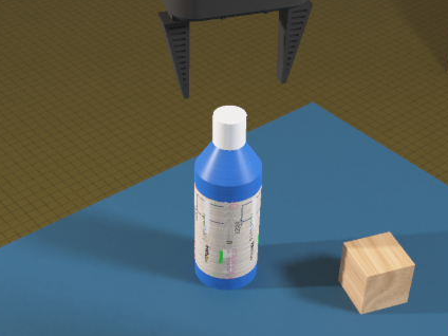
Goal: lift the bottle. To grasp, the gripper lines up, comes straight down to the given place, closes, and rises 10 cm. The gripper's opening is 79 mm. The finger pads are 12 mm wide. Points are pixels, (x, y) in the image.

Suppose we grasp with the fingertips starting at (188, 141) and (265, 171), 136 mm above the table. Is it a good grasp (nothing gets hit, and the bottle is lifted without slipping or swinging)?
Yes
